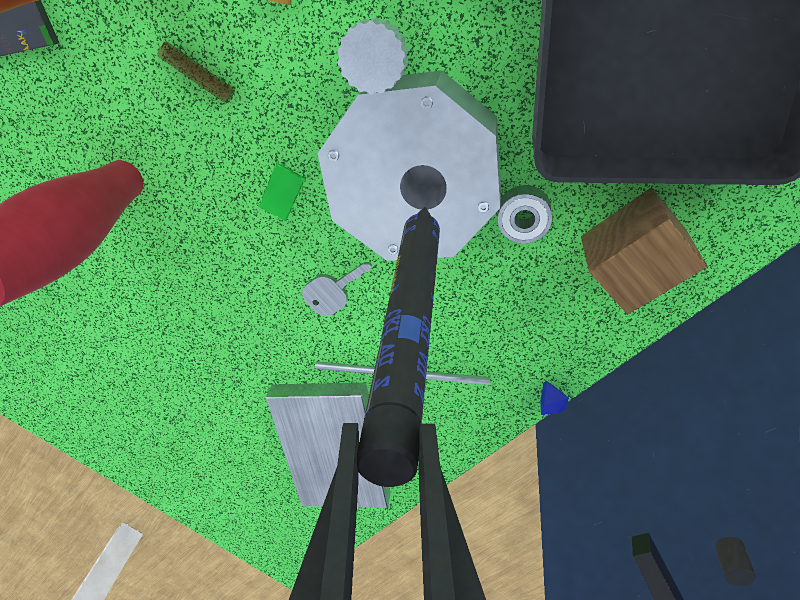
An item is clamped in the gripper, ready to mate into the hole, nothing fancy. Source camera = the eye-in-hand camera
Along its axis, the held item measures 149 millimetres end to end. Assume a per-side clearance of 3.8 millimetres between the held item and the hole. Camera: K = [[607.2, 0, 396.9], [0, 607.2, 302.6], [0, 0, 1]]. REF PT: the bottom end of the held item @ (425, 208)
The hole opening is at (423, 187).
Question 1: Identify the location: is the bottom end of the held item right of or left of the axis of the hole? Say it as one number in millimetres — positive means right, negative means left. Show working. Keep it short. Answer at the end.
Leading end at (425, 208), hole at (423, 187)
Gap along the axis ≈ 25.6 mm
Pushed straight in, it lands at (431, 187)
Its miss has a component of 7.5 px right
Scale that way ≈ 2.1 px/mm
Offset = 7.5 / 2.1 = 3.6 mm
Answer: +3.6

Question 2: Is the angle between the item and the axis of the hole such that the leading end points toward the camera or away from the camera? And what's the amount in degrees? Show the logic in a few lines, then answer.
If it were straight, the item would be seen about 24° from end-on
It's seen about 24° from end-on
Its rear end leans 24 - 24 = 0°
Answer: 0 deg

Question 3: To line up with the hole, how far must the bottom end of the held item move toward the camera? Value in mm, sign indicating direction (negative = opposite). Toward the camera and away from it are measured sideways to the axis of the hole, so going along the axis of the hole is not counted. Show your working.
Leading end at (425, 208), hole at (423, 187)
Gap along the axis ≈ 25.6 mm
Pushed straight in, it lands at (431, 187)
Its miss has a component of 2.9 px toward the camera
Scale that way ≈ 1.99 px/mm
Offset = 2.9 / 1.99 = 1.5 mm
Answer: -1.5

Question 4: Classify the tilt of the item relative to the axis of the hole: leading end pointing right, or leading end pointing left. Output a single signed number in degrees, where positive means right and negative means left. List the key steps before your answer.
Leading end at (425, 208)
50 mm back along its center line: (416, 264)
If it were straight, that would be at (409, 261)
The difference has a component of 7.4 px right
At about 2.7 px/mm, that's 7.4 / 2.7 = 2.7 mm
Its rear end leans asin(2.7 / 50) = 3° that way, so its leading end points left
Answer: -3

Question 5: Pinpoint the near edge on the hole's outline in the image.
(429, 166)

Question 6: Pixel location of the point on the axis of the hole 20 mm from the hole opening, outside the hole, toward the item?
(418, 204)

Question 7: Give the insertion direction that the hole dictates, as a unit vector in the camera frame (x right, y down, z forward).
[0.15, -0.53, 0.84]

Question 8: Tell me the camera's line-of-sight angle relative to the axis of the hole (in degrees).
22 deg

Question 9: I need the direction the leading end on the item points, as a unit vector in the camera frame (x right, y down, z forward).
[0.10, -0.54, 0.83]

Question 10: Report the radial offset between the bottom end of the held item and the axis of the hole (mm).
3.8 mm
